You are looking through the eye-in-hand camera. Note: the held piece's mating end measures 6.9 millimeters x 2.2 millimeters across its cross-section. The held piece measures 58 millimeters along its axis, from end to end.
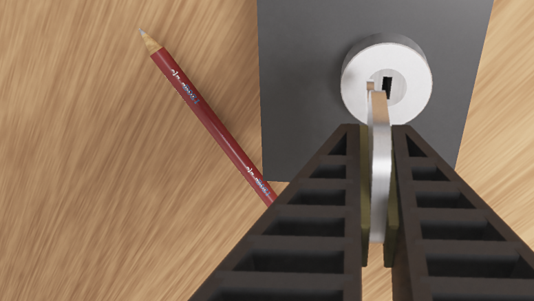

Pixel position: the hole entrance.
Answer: x=386, y=88

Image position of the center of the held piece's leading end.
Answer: x=369, y=82

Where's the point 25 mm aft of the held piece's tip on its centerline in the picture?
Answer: x=372, y=123

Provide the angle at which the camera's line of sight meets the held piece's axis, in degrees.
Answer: 24

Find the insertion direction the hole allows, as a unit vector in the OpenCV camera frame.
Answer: [0.03, -0.56, 0.83]

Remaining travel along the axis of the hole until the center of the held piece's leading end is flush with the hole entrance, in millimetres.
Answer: 11 mm

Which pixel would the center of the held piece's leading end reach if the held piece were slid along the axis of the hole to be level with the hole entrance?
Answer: x=368, y=67

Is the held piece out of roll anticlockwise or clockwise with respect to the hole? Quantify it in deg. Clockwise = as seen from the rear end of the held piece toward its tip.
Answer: 3 degrees anticlockwise

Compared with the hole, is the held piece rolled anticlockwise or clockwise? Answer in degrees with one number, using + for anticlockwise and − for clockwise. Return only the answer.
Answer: 3

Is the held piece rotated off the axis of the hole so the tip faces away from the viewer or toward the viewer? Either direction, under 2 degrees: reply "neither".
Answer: neither

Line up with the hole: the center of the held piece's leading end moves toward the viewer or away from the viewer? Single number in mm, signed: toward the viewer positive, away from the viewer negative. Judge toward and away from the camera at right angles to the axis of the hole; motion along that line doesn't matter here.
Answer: -8

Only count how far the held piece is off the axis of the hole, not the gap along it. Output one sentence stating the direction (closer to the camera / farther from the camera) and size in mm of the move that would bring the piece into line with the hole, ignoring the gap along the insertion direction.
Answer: Move it 8 mm farther from the camera.

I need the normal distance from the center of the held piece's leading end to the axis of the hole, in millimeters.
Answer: 9
